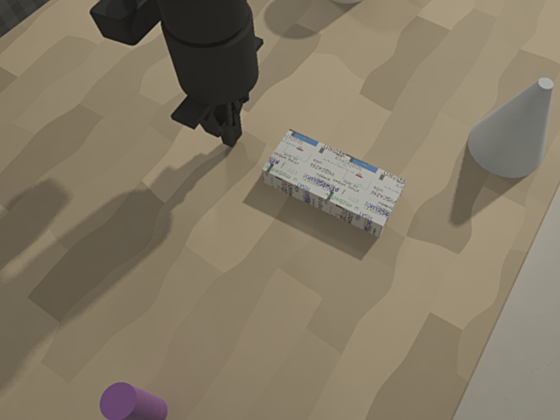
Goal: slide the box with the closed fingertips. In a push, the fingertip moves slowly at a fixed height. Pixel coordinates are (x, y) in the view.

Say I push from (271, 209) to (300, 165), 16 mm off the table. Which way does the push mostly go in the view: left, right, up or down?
up

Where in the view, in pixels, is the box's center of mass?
(333, 181)

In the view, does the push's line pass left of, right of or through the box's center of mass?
Left of it

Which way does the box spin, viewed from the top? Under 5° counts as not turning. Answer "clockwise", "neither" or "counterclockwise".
clockwise
